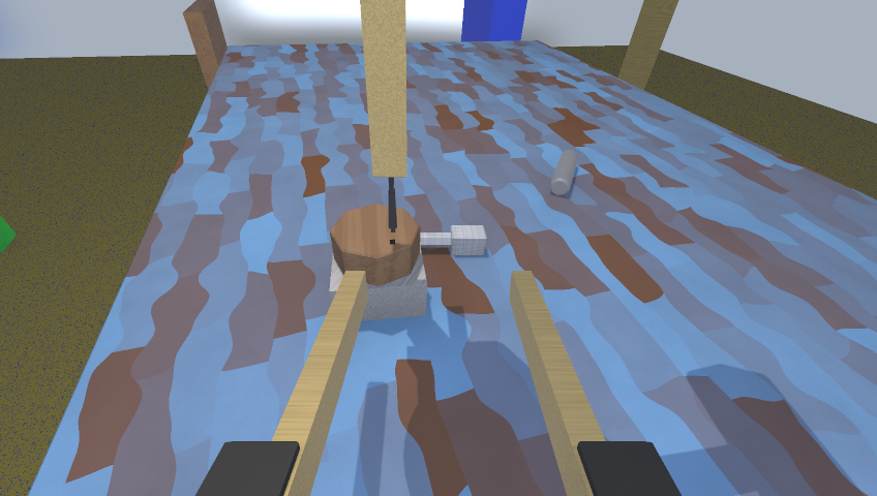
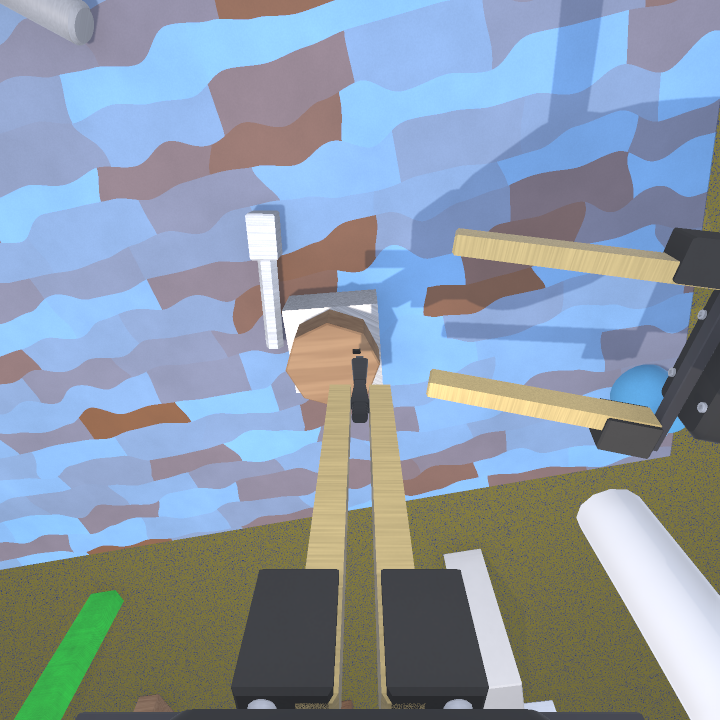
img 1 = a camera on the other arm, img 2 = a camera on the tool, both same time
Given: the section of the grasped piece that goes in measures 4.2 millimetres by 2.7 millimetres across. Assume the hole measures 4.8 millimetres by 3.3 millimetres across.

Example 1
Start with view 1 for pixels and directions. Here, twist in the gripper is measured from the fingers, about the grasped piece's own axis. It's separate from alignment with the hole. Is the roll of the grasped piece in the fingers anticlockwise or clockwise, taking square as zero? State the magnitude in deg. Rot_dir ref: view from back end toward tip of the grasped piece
Can't tell exactly from this view: somewhere between 24° clockwise and 11° anticlockwise. I'd look again from closer, or from another side.

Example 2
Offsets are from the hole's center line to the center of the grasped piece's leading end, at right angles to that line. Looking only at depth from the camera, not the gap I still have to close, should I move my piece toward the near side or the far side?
Toward the far side.

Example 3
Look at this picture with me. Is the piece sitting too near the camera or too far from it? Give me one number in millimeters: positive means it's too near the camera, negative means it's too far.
+2.0 mm

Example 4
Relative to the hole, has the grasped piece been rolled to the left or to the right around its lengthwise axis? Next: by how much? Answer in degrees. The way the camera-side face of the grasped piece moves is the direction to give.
Hard to tell from this view: probably between 23° left and 12° right. A closer look or another angle would help.
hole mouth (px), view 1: [392, 241]
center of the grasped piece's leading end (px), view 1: [393, 230]
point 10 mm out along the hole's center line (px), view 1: [391, 228]
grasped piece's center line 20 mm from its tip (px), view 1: [392, 201]
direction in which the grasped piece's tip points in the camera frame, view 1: [-0.05, 0.76, 0.64]
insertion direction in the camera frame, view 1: [-0.05, 0.76, 0.64]
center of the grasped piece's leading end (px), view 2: [359, 358]
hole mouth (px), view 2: [356, 351]
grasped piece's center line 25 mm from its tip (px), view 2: [359, 380]
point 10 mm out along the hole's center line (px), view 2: [356, 359]
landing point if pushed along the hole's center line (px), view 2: [359, 350]
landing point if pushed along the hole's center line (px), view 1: [393, 243]
